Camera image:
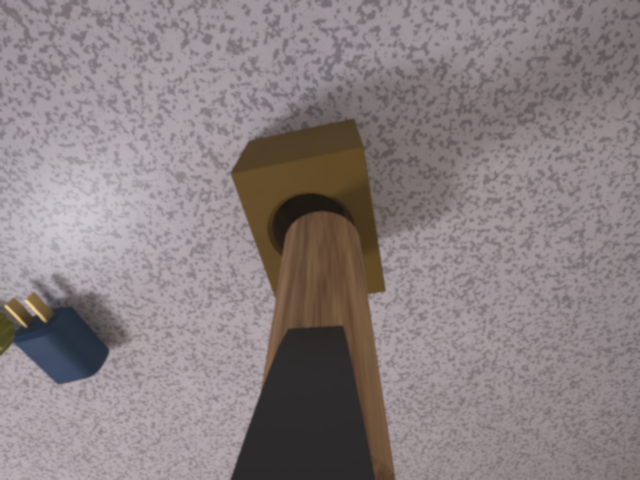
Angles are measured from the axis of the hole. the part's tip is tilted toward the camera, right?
yes

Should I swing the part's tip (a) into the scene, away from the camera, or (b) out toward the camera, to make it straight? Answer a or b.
a

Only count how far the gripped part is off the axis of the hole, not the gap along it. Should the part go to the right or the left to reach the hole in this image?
The left

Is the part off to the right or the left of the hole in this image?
The right

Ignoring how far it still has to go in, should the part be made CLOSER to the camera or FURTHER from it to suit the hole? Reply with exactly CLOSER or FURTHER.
CLOSER
